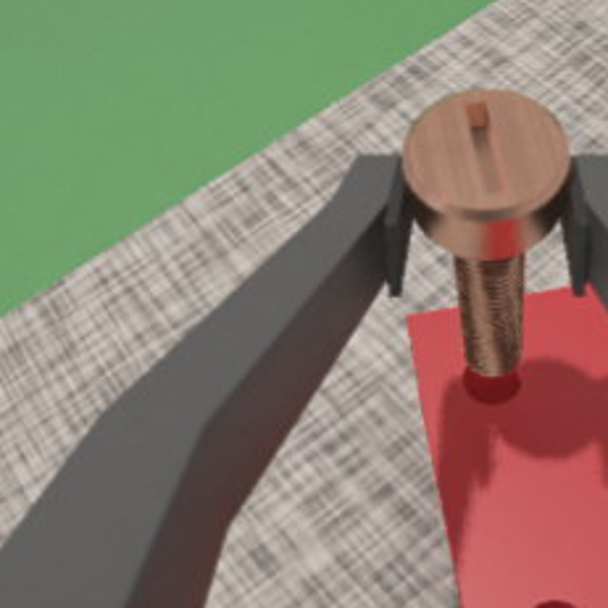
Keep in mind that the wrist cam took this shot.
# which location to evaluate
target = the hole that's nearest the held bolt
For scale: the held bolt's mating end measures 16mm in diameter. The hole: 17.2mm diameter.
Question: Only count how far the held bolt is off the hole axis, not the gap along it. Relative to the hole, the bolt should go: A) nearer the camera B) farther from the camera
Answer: B
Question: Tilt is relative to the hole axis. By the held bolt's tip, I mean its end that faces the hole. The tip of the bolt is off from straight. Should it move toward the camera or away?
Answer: toward
